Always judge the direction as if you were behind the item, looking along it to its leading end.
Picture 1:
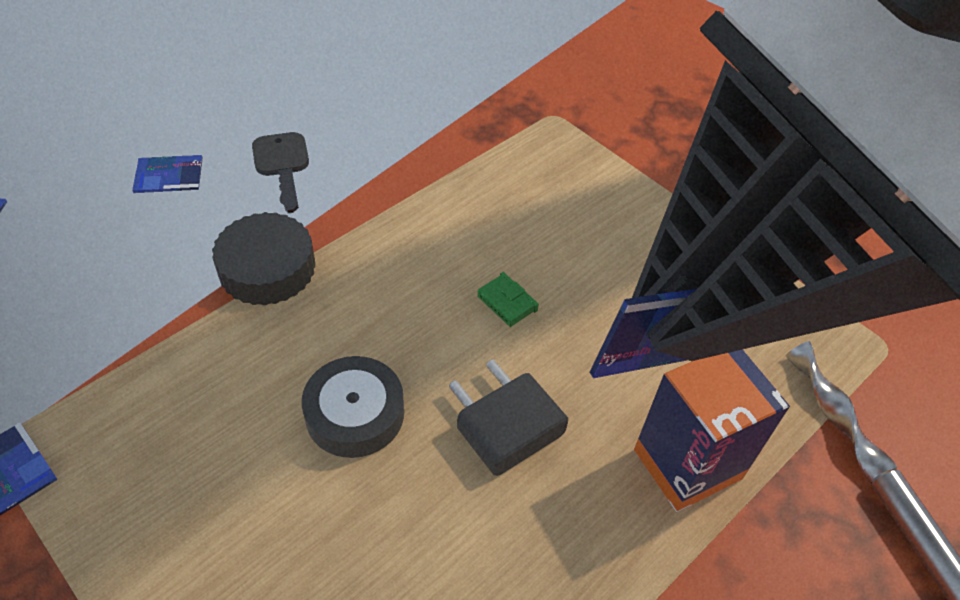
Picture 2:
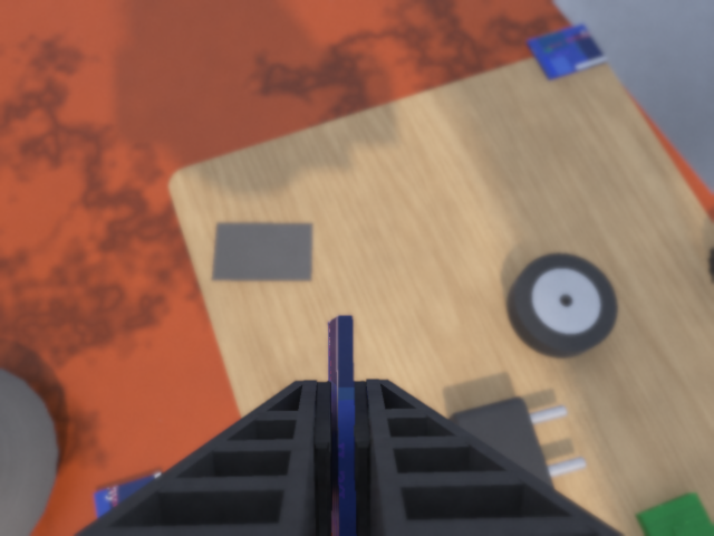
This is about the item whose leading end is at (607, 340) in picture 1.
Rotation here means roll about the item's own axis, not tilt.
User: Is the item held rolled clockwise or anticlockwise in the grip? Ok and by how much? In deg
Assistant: 4° clockwise
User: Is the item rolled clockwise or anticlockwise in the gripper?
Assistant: Clockwise
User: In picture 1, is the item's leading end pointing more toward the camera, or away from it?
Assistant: Toward
